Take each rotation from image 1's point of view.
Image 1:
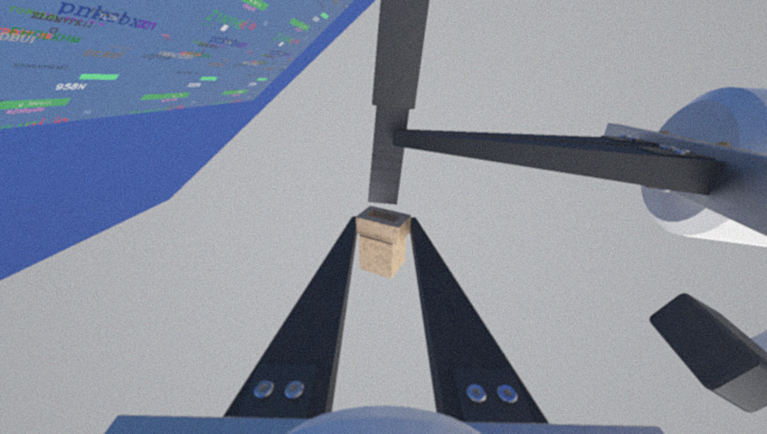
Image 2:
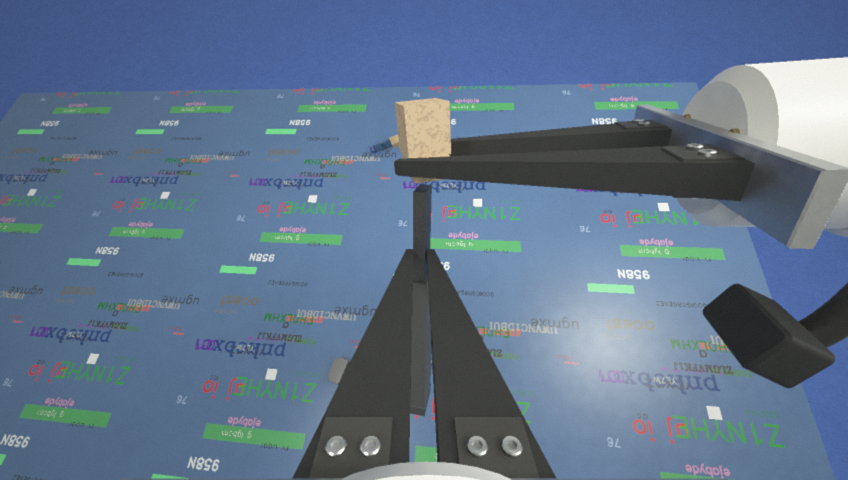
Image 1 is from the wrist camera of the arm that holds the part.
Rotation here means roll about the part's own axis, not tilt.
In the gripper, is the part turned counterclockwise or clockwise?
Clockwise
